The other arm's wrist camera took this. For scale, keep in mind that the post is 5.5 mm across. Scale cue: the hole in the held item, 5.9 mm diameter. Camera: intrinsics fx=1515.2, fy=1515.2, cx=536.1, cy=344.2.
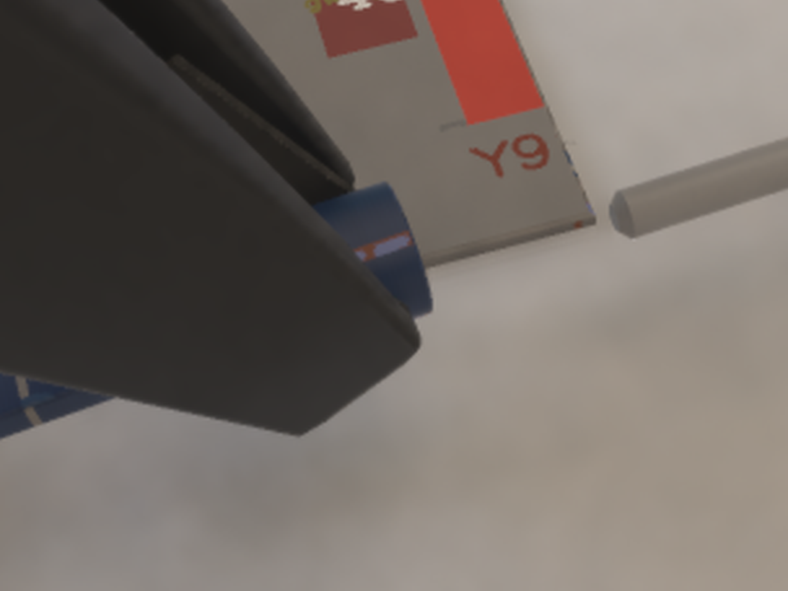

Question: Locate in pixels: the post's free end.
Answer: (613, 218)
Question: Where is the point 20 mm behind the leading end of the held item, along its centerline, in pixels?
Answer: (220, 313)
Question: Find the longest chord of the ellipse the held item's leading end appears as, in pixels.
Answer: 140
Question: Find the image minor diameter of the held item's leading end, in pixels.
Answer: 14
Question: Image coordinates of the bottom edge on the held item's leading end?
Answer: (433, 312)
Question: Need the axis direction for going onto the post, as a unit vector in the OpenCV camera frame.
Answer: [0.94, -0.31, 0.17]
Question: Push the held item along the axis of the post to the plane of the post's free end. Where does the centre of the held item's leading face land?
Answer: (615, 182)
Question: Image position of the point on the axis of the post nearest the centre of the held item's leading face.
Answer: (415, 281)
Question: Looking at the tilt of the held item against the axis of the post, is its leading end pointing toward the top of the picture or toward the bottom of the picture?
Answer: Up
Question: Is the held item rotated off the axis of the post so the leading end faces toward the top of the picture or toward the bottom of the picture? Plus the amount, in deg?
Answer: 2° up
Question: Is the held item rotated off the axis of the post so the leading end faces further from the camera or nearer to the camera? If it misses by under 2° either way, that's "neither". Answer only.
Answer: neither
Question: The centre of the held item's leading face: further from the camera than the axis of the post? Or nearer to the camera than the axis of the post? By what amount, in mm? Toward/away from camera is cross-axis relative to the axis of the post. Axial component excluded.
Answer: 5.1 mm nearer
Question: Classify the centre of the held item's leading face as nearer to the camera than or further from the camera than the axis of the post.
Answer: Nearer
